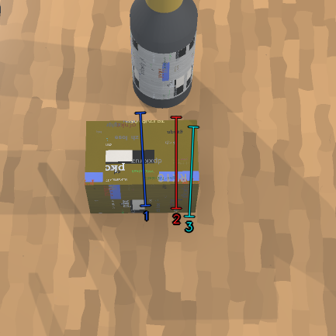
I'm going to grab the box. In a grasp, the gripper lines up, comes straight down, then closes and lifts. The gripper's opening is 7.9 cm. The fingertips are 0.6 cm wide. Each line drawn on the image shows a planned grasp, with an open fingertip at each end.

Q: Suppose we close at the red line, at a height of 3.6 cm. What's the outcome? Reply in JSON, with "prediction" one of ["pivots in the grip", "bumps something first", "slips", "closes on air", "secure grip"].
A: {"prediction": "secure grip"}
